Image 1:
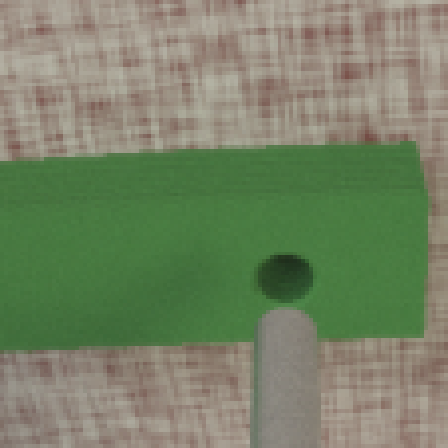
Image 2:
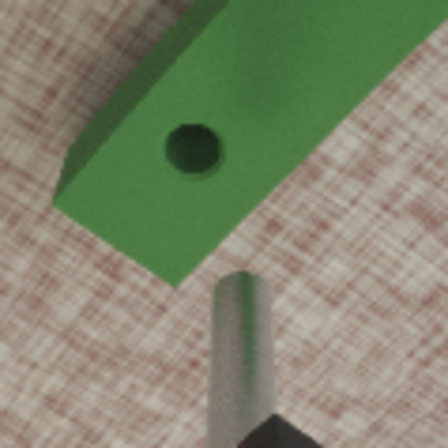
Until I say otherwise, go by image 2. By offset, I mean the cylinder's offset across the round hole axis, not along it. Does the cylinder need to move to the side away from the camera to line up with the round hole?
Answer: No
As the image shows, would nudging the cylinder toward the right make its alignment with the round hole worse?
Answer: Yes
